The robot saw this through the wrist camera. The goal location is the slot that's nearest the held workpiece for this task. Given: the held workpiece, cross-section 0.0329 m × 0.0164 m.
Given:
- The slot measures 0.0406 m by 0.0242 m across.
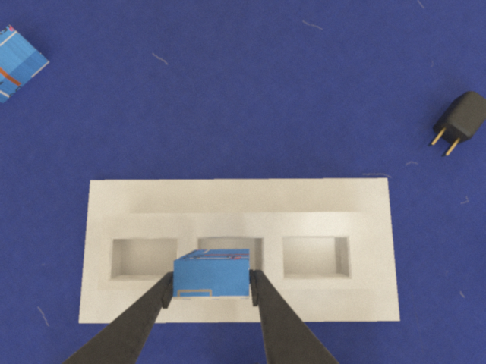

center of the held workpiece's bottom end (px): (222, 263)
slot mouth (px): (229, 257)
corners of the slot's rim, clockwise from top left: (197, 238), (262, 237), (262, 277), (196, 278)
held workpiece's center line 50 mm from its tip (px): (211, 279)
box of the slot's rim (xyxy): [196, 237, 262, 278]
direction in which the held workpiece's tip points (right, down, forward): [0.02, 0.12, 0.99]
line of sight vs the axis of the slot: 5°
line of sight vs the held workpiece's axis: 9°
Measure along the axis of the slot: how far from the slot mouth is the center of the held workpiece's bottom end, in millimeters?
Unclear when looking along the axis: about 0 to 11 mm. A side view would help.
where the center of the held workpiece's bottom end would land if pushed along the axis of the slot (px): (222, 262)
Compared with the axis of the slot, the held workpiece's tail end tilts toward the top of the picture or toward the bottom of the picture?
down
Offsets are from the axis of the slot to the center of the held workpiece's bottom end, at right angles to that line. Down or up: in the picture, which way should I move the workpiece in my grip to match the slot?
up
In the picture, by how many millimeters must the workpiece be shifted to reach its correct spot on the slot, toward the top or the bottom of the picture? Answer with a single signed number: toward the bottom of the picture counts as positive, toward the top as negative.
-3 mm
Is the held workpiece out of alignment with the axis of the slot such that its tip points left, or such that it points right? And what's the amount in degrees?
right, 1°
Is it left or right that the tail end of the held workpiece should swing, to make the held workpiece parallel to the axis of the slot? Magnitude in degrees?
right, 1°
